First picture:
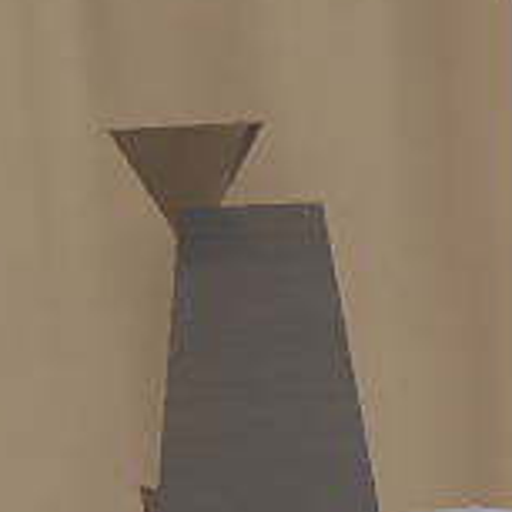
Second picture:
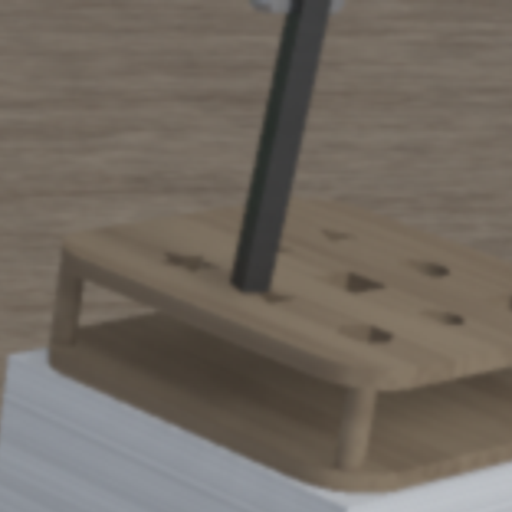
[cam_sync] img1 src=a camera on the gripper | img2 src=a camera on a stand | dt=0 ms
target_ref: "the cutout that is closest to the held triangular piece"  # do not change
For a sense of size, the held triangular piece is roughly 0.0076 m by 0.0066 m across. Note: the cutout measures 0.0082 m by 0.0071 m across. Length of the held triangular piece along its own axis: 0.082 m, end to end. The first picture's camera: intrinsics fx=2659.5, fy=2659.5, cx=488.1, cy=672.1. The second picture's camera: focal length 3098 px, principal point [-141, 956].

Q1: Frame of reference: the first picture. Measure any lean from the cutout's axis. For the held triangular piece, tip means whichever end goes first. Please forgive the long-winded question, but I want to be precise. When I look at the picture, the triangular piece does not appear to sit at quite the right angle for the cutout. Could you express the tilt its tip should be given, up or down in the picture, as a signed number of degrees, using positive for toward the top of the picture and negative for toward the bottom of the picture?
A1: -2°
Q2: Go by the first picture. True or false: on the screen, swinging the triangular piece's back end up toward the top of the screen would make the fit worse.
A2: False
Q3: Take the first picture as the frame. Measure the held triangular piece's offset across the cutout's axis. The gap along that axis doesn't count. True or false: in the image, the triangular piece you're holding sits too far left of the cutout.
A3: False
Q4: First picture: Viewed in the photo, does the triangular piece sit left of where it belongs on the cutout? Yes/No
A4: No
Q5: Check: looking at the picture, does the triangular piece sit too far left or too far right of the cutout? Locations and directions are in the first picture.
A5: Too far right
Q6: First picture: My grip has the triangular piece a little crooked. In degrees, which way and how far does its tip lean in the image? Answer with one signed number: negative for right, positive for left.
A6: -6°
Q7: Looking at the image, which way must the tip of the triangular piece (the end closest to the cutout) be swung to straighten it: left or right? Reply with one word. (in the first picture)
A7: left
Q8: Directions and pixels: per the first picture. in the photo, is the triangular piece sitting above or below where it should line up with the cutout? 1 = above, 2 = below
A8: 2
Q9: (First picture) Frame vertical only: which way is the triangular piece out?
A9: Toward the bottom
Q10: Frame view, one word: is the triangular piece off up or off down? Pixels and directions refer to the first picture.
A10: down
